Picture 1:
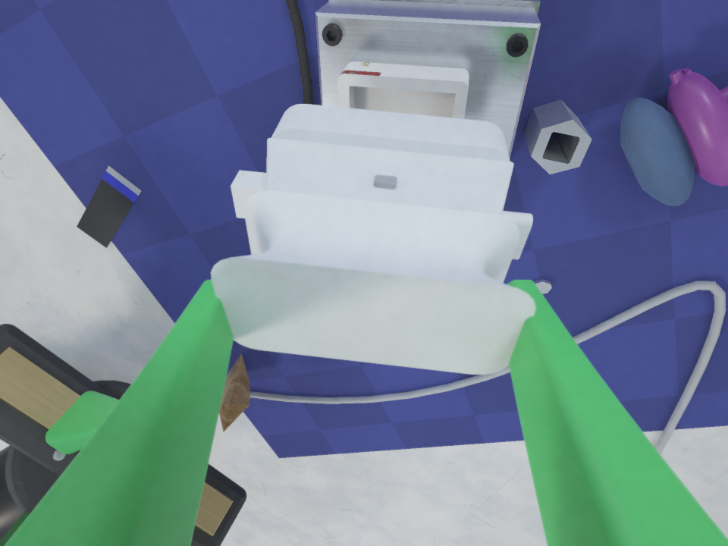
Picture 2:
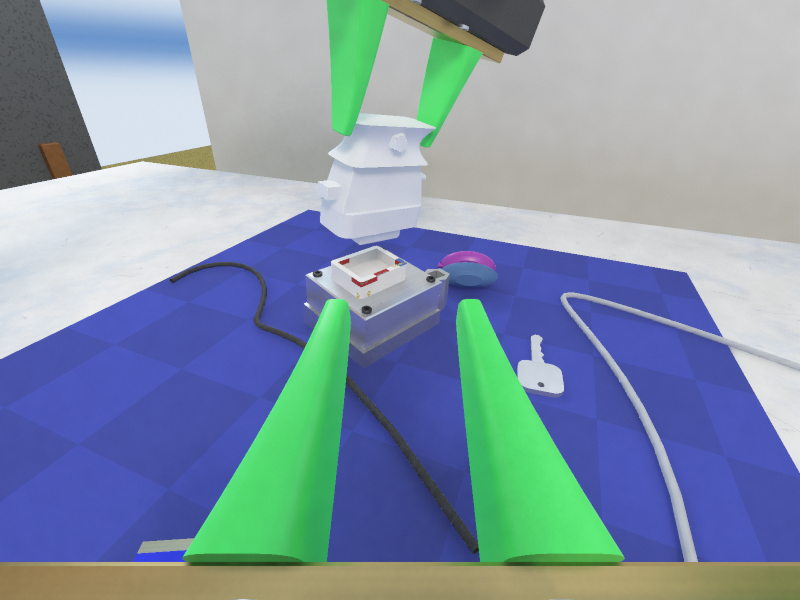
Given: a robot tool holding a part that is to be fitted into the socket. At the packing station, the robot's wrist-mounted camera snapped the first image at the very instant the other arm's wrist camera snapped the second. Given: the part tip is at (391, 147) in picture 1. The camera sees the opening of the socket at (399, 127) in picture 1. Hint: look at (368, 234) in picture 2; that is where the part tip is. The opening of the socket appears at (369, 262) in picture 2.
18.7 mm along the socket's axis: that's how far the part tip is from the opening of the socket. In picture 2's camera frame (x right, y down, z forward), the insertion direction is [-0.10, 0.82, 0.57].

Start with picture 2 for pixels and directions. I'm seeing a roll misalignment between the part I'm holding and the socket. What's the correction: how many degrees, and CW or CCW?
3.1° CCW
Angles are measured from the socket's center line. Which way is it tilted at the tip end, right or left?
left
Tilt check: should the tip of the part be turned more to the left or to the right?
right
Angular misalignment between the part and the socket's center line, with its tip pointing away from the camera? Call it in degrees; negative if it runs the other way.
-0.8
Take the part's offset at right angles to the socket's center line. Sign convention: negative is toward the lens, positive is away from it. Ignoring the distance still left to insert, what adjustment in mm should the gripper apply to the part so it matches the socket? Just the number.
-1.5
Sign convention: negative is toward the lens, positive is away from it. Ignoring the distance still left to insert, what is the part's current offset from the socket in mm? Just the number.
1.5
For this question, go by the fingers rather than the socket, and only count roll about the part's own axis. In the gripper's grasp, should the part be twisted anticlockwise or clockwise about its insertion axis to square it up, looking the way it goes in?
Anticlockwise
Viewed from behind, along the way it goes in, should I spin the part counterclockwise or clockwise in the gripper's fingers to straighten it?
counterclockwise
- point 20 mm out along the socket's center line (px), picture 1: (390, 156)
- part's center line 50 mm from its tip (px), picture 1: (375, 269)
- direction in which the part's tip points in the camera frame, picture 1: [0.10, -0.70, 0.71]
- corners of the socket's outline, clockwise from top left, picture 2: (337, 262), (376, 248), (400, 262), (361, 278)
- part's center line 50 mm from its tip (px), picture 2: (382, 148)
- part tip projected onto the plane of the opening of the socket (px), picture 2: (367, 261)
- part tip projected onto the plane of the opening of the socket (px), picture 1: (399, 121)
